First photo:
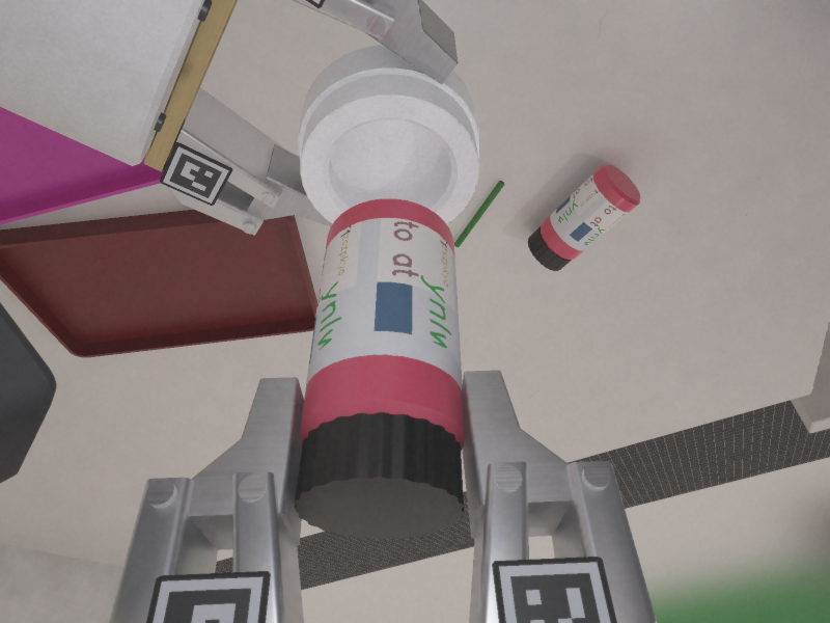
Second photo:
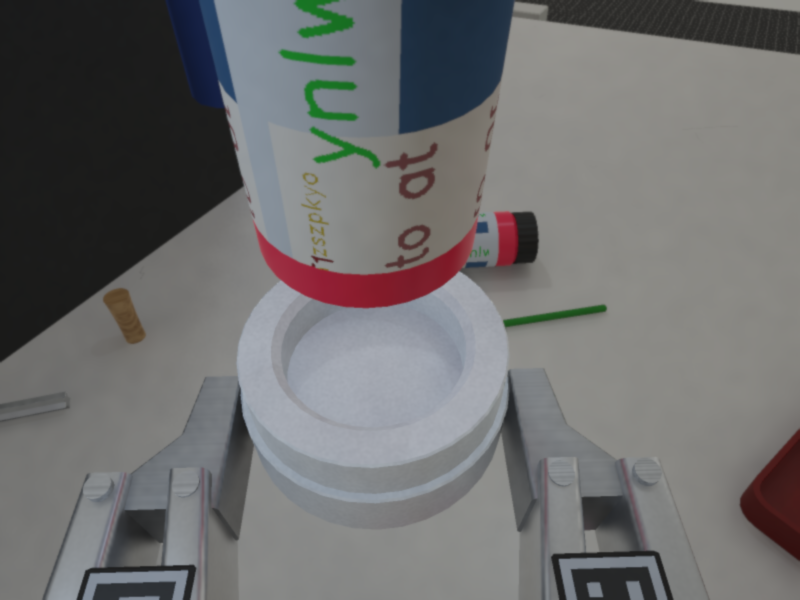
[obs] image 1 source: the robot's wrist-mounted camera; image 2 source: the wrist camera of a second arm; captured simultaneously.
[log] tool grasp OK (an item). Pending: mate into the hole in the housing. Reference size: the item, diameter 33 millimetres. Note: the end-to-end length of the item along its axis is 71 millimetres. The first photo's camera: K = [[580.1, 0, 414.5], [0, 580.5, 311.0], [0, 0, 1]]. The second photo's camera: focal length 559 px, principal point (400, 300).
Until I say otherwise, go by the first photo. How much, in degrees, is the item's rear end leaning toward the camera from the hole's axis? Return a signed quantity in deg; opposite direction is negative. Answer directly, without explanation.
0

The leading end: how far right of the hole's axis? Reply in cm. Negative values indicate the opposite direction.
0.0

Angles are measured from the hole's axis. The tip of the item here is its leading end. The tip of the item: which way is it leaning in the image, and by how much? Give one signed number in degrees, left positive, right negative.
-3°

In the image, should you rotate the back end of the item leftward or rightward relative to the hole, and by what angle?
Rightward, 3°
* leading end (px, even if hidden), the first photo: (390, 242)
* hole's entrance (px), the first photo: (390, 177)
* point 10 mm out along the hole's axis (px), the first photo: (391, 200)
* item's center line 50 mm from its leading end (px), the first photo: (383, 411)
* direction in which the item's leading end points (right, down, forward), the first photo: [0.00, -0.78, 0.63]
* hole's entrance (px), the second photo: (373, 339)
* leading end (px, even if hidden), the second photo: (367, 234)
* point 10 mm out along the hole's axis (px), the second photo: (371, 305)
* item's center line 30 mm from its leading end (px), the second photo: (361, 43)
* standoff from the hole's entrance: 2.7 cm
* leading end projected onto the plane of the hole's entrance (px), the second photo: (374, 340)
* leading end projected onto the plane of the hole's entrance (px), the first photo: (389, 177)

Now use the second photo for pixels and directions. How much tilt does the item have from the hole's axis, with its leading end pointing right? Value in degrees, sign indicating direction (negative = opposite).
-1
